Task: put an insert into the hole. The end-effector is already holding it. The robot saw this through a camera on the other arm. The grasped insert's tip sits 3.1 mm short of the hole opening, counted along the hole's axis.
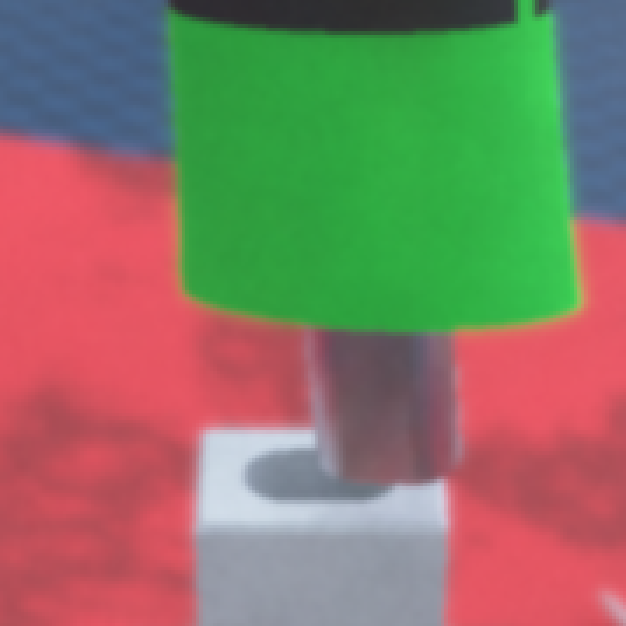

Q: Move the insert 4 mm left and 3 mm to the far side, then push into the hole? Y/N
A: No. Tilt the insert's rear end 5° right, pivoting on its tip. Twist it 15° counterclockwise, as seen from its rear end. Then make that move, and push it straight in.

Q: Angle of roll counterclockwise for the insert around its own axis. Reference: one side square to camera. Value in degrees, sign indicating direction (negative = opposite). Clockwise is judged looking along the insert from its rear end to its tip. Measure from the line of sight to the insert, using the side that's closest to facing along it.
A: -16

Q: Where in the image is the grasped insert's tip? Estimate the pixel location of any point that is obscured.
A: [389, 460]

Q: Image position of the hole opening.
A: [321, 475]

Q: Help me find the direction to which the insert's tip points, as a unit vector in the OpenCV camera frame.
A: [0.08, 0.77, 0.64]

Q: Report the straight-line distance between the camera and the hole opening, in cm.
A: 12.9 cm

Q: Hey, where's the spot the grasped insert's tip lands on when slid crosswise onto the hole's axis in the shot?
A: [321, 426]

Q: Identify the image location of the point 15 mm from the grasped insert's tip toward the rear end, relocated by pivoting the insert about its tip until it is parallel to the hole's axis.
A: [394, 201]

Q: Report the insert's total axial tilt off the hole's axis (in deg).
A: 5
